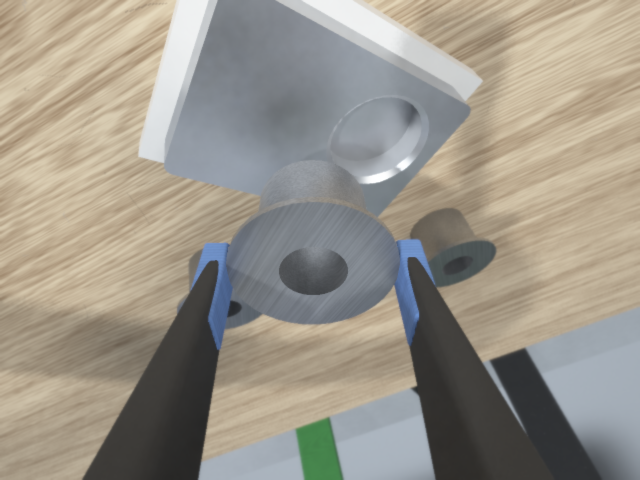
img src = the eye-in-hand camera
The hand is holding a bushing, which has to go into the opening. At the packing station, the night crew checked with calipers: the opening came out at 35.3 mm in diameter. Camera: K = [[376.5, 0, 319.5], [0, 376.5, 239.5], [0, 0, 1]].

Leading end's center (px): [312, 206]
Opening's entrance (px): [377, 144]
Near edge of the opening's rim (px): [367, 105]
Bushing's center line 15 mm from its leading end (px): [313, 237]
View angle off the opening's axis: 43 degrees
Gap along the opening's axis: 25 mm
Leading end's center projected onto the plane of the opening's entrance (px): [298, 157]
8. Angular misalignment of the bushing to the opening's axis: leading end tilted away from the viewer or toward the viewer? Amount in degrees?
14 degrees away
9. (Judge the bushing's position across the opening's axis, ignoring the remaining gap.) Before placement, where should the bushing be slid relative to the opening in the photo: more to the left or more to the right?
It should be slid more to the right.
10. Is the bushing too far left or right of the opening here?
left
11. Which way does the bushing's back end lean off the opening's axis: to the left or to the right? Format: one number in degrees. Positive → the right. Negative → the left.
-7
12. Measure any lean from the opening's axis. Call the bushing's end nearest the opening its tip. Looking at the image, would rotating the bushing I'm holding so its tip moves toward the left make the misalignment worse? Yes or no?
No
